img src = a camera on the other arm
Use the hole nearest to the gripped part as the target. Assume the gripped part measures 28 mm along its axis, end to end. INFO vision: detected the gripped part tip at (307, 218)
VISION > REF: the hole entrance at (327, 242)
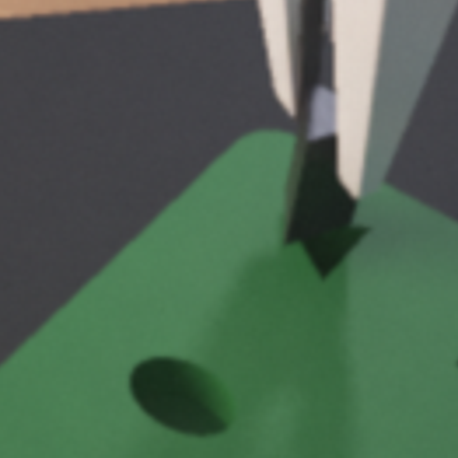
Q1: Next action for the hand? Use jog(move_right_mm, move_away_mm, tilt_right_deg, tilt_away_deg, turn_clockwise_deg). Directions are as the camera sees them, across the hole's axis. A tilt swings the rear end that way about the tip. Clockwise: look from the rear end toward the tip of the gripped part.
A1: jog(4.1, -2.6, -6, -1, -26)
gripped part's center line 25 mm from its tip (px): (329, 123)
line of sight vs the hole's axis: 40.2 degrees
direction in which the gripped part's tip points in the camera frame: [-0.08, 0.76, 0.65]
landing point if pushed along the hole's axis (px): (306, 229)
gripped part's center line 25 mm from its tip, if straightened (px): (314, 124)
